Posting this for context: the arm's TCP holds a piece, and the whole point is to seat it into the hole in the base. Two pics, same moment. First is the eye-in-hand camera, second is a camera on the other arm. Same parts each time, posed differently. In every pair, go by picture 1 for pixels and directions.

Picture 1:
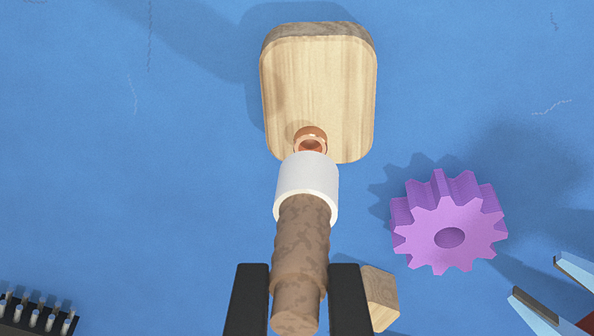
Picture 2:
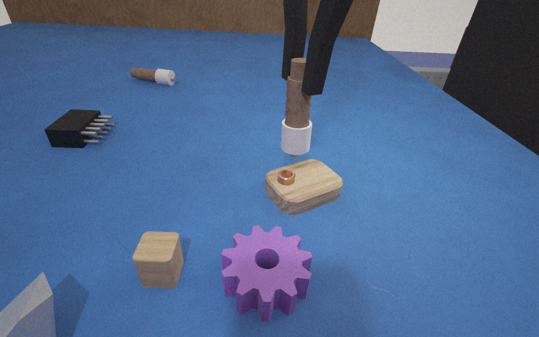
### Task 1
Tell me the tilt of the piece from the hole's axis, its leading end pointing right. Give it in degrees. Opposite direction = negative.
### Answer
+3
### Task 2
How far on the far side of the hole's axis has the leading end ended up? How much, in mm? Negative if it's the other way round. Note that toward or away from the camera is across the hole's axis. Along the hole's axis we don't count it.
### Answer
-4.9
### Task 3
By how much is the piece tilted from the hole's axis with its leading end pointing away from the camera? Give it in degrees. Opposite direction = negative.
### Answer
-1
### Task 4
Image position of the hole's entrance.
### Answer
[310, 148]

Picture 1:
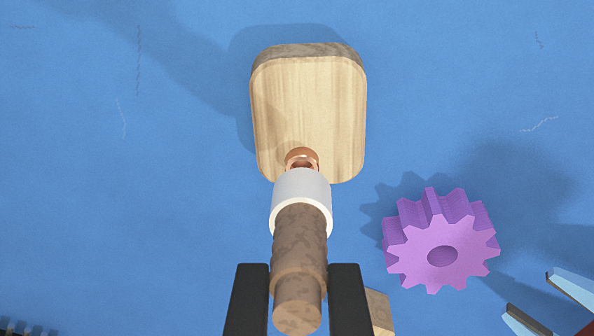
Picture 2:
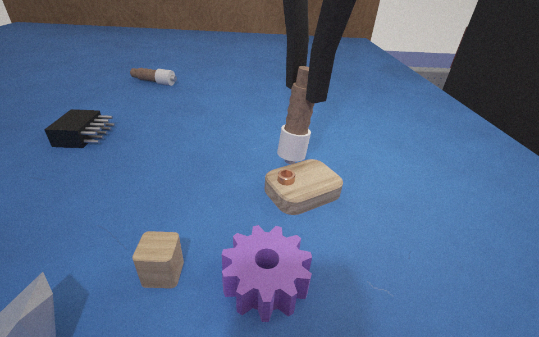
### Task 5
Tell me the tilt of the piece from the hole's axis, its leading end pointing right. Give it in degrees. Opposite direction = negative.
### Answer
+2
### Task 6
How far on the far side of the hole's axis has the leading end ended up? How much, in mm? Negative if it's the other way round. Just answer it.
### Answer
-1.4
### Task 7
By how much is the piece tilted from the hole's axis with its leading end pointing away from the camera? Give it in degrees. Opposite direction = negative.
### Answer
+7
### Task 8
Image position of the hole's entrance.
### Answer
[301, 169]

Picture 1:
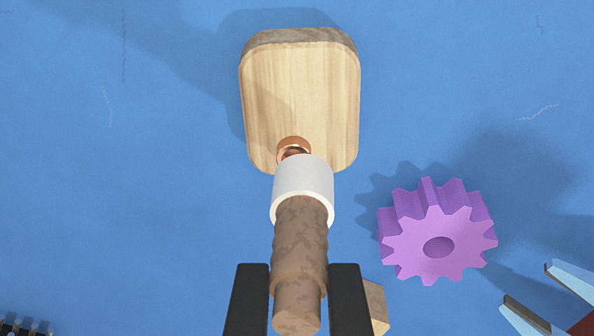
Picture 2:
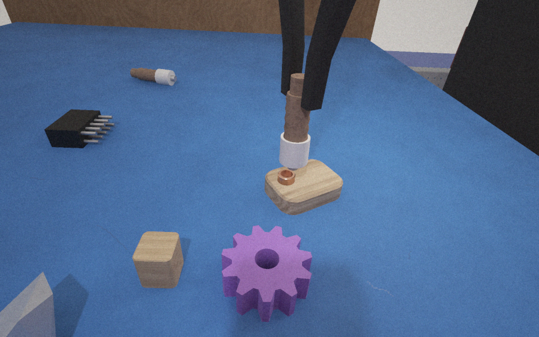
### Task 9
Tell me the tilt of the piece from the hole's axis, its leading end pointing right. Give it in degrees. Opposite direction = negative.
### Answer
+2
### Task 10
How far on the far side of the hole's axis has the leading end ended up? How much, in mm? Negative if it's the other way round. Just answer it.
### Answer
-2.0
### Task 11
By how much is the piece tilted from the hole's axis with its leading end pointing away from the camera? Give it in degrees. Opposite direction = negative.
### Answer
0
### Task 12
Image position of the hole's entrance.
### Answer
[293, 159]

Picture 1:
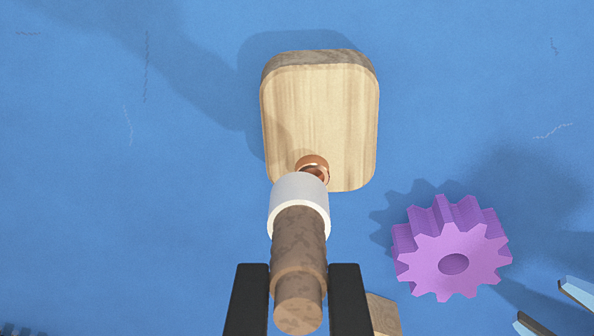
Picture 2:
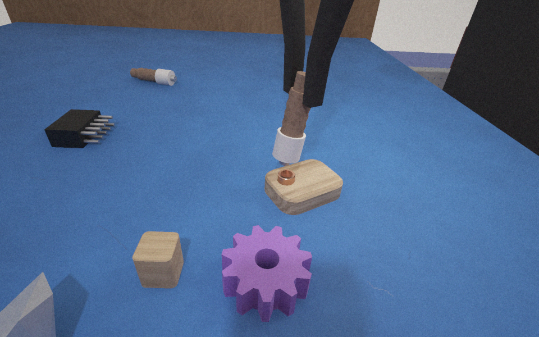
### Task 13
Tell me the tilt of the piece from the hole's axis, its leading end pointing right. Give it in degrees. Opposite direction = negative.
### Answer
0
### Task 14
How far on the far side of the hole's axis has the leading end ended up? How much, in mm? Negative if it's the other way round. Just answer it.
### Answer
-0.1
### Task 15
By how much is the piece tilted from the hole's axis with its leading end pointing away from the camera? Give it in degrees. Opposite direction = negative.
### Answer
+9
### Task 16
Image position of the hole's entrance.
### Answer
[312, 178]

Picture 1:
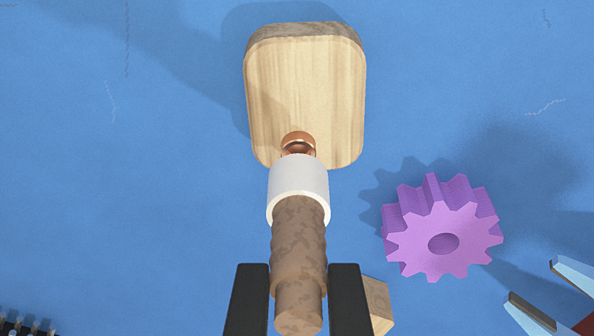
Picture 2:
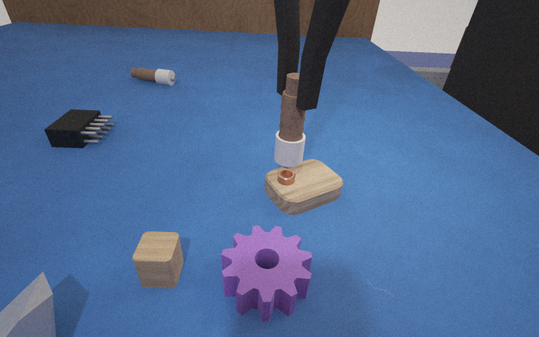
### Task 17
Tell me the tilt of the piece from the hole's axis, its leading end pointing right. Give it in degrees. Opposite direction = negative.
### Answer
0
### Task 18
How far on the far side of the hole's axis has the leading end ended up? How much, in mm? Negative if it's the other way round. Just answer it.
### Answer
0.0
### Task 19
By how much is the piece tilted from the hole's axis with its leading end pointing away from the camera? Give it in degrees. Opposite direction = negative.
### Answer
0
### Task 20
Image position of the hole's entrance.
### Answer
[298, 154]
